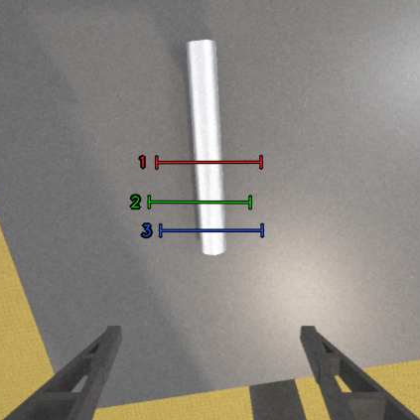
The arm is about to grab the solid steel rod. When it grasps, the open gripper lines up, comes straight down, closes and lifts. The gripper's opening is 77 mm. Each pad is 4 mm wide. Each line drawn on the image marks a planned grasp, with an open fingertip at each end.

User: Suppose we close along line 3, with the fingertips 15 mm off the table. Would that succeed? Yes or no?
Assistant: No
